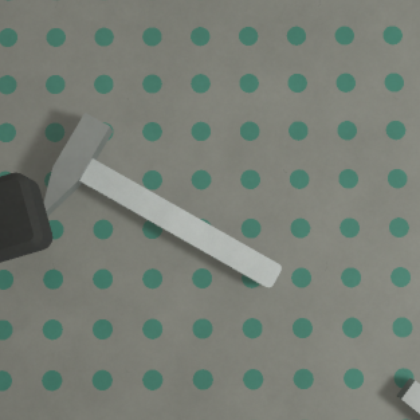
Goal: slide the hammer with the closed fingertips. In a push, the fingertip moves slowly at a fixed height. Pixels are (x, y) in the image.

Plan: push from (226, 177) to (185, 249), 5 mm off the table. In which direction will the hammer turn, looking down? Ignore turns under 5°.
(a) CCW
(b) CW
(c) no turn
b

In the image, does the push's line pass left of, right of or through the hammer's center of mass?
Right of it

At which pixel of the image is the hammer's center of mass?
(88, 167)
